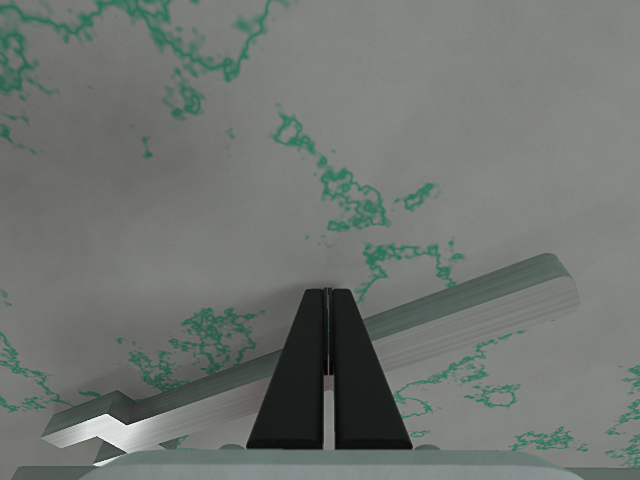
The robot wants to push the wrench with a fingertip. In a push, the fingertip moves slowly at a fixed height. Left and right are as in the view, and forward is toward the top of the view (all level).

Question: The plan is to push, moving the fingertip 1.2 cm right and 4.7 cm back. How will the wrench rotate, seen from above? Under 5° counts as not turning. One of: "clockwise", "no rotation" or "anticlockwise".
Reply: clockwise
